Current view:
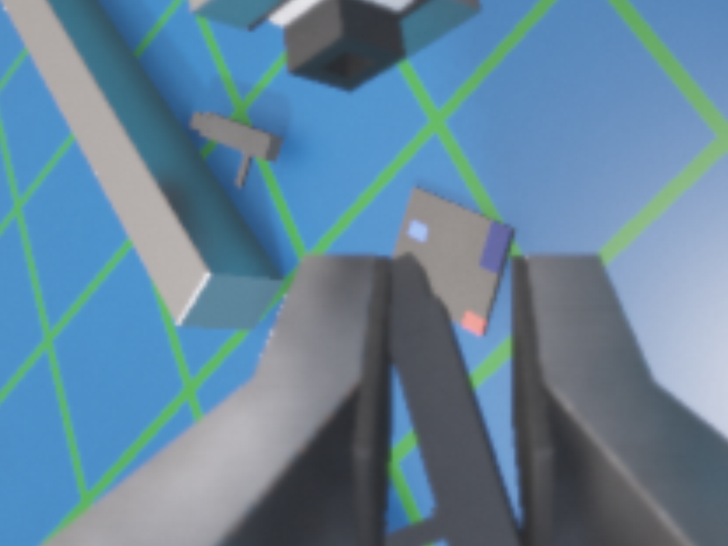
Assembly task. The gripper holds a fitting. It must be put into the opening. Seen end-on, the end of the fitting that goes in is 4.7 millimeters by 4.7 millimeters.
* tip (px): (399, 263)
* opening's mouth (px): (346, 65)
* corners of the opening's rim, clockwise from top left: (318, 69), (344, 51), (375, 61), (348, 78)
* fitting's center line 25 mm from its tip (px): (468, 486)
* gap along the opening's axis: 26.3 mm
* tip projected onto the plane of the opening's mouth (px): (371, 63)
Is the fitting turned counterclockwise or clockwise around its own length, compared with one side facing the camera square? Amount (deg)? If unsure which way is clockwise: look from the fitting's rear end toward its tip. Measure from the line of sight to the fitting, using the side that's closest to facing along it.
Hard to tell from this view: probably between 24.0° clockwise and 16.0° counterclockwise. I'd look again from closer, or from another side.
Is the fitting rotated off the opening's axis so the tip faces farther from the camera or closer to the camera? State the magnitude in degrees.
farther, 7.5°
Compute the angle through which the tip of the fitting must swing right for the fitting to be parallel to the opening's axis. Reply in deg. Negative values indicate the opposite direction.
8.6
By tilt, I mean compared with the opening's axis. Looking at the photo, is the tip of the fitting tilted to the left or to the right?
To the left.
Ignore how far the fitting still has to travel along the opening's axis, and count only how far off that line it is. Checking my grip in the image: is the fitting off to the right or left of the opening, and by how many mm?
Right, 3.2 mm
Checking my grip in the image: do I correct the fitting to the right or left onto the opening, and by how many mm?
Left, 3.2 mm
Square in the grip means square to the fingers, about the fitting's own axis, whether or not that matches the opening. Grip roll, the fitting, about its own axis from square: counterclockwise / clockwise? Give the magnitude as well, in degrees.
Unclear from this view: somewhere between 8.0° counterclockwise and 48.0° counterclockwise. A closer look or another angle would help.
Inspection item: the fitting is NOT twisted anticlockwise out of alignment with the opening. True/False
True
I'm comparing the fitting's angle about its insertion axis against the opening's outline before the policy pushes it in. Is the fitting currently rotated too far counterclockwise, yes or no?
No.
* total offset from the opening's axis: 3.2 mm
